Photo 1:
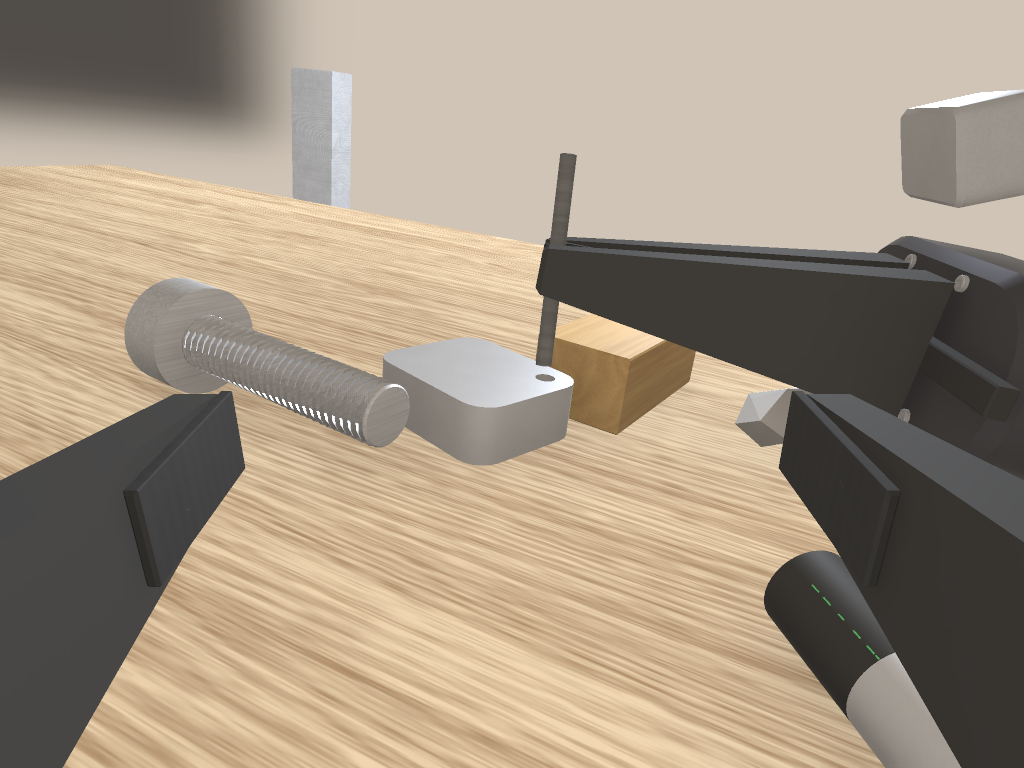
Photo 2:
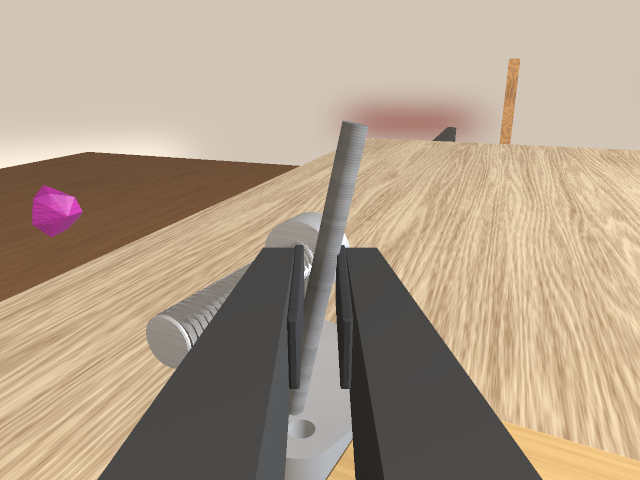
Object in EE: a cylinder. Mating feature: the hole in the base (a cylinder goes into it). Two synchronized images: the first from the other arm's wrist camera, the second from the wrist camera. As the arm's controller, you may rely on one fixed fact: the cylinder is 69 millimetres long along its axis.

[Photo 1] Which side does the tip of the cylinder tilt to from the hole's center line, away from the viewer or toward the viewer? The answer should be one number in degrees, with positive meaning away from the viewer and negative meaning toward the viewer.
-12
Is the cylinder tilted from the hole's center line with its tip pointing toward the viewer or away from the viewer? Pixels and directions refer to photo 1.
Toward
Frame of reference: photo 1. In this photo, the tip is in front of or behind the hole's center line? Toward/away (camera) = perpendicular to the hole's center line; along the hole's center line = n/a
In front
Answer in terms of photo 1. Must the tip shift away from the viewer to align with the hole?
Yes
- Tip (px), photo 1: [543, 365]
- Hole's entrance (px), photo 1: [545, 377]
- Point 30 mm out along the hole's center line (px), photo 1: [556, 293]
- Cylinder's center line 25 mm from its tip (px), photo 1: [552, 291]
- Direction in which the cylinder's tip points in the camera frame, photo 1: [-0.11, 0.98, 0.17]
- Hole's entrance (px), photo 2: [301, 428]
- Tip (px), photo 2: [292, 408]
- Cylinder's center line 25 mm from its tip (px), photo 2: [312, 317]
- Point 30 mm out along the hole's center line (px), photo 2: [299, 319]
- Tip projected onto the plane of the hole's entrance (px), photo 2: [292, 425]
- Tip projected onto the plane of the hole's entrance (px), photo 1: [541, 379]
